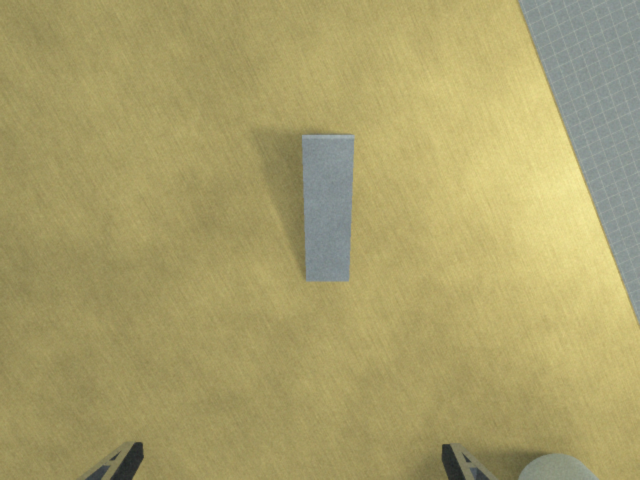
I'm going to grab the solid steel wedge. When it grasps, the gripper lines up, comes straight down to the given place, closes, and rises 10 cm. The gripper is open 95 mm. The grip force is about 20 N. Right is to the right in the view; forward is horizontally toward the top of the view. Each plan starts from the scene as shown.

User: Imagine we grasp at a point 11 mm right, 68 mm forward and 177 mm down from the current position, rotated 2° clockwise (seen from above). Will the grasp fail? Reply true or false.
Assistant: false

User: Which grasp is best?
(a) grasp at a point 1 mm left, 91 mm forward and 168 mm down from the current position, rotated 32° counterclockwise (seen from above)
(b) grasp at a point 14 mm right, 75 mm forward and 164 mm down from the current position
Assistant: (b)

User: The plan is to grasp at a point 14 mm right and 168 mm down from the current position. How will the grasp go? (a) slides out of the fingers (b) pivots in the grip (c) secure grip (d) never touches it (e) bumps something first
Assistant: d

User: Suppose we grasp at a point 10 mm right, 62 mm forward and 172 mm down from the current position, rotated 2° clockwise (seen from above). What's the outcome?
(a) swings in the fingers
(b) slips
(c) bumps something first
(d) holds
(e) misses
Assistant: d

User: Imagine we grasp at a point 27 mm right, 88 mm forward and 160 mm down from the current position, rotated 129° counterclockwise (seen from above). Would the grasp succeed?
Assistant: No

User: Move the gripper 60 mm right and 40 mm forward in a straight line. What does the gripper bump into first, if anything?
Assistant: Nothing

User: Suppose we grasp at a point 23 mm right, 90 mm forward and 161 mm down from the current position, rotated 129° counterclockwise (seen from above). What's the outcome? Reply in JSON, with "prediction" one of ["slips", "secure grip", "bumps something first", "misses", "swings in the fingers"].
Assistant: {"prediction": "slips"}

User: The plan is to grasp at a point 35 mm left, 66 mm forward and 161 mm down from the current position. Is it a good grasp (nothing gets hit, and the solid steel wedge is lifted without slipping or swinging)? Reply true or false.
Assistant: false

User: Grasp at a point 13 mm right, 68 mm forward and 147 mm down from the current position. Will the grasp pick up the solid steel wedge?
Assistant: No.

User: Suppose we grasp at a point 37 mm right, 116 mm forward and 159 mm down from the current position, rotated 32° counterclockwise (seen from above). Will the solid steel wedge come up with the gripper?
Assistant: No.

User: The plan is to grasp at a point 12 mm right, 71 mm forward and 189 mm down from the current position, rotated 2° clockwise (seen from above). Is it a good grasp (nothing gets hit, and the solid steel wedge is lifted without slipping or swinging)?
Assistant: No.
